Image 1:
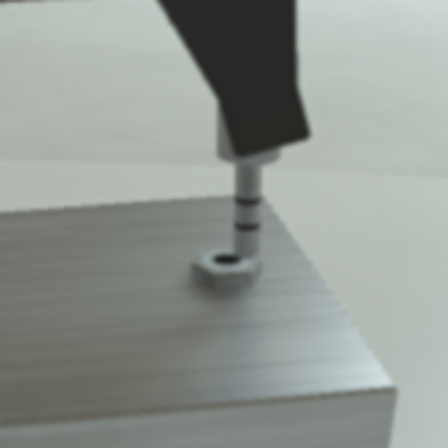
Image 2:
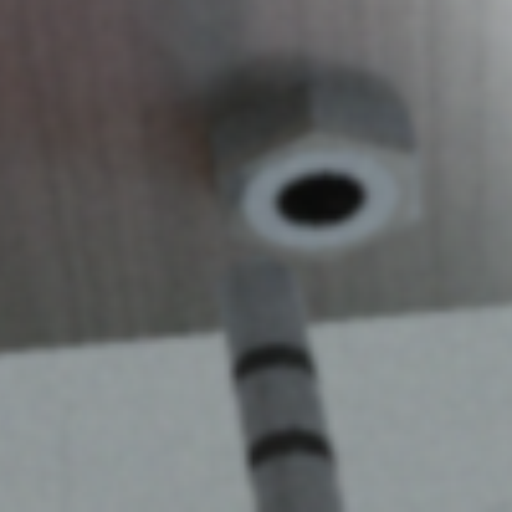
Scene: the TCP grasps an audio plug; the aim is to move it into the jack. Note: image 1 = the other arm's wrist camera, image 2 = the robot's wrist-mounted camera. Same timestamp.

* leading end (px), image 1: (246, 255)
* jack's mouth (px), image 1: (226, 259)
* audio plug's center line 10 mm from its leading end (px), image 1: (248, 184)
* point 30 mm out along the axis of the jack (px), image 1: (228, 40)
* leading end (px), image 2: (255, 274)
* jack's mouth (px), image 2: (320, 198)
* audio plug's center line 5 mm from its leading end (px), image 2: (276, 387)
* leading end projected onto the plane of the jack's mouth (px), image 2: (247, 232)
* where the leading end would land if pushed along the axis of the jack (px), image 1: (245, 269)
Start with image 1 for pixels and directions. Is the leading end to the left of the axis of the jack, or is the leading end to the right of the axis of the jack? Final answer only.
right
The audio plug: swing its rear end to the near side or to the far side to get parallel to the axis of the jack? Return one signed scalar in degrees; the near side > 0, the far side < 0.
0.0
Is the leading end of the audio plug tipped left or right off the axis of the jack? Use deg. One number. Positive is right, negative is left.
0.0
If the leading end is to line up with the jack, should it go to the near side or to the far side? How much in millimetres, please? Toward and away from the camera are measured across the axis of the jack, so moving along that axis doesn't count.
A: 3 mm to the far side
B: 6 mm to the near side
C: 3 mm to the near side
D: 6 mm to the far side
A
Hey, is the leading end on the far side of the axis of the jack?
no
